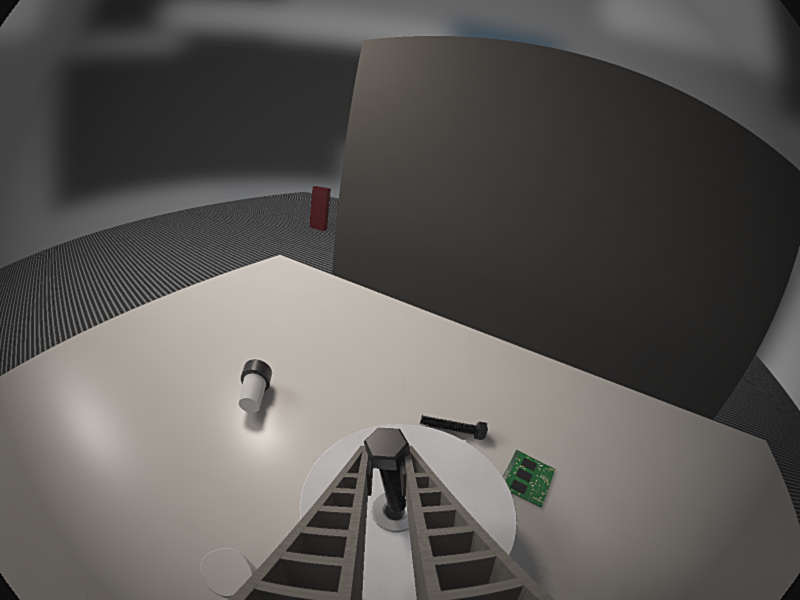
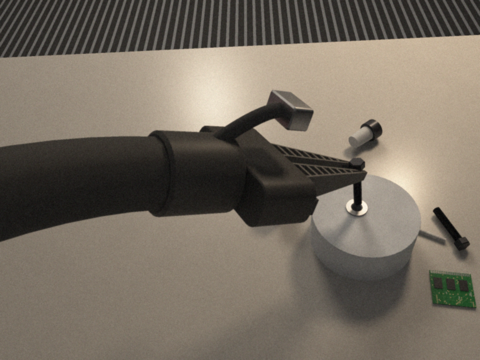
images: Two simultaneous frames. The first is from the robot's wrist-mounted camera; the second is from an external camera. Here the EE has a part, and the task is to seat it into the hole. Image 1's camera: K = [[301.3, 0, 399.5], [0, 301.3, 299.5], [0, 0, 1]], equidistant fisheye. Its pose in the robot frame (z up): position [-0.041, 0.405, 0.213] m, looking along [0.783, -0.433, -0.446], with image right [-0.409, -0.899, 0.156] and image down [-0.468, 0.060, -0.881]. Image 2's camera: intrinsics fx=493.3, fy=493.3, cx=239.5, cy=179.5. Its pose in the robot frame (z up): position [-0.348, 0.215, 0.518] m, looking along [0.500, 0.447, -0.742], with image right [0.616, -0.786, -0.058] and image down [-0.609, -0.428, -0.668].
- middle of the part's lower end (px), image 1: (397, 504)
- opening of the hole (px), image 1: (395, 510)
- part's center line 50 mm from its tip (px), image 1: (388, 456)
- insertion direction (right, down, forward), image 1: [-0.16, 0.88, 0.45]
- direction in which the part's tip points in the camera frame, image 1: [0.06, 0.89, 0.45]
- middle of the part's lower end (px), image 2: (357, 203)
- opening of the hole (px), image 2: (356, 207)
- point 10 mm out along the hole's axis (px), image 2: (357, 201)
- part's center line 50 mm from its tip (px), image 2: (356, 169)
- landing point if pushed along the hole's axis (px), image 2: (357, 206)
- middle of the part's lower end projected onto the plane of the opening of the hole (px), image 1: (395, 509)
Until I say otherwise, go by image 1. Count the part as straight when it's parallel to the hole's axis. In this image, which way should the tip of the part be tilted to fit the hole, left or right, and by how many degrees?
Left, 12 degrees
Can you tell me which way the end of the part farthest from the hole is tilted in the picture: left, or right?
Left
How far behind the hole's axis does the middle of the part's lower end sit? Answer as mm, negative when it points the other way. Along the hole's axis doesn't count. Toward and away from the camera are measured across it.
0.4
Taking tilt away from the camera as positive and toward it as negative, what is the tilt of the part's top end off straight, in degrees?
-4°
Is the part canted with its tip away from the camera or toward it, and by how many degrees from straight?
Tip away from the camera, 4°
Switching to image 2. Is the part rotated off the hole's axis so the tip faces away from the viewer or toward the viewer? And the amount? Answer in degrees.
toward, 9 degrees
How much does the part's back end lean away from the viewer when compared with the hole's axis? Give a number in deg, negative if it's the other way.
9
